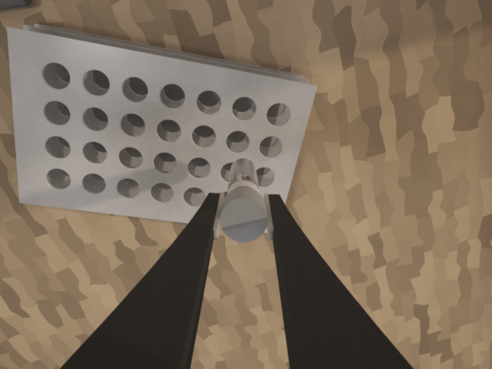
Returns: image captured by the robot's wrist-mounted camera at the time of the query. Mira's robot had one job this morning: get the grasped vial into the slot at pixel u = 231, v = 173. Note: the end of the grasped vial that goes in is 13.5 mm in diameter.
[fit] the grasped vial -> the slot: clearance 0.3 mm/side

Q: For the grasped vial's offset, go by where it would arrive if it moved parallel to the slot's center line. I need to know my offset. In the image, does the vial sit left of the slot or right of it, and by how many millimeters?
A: Right of it, 7 mm
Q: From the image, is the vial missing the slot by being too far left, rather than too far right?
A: No
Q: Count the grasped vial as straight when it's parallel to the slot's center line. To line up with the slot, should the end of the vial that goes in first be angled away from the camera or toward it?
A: toward
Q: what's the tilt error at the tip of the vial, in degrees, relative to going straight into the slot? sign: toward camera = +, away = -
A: -11°
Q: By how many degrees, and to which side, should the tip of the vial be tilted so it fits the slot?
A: 3° to the left
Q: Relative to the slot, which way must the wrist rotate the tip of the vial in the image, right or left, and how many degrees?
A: Left, 3 degrees
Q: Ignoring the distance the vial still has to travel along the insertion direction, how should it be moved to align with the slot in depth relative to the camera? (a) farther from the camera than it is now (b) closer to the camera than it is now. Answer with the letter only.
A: a
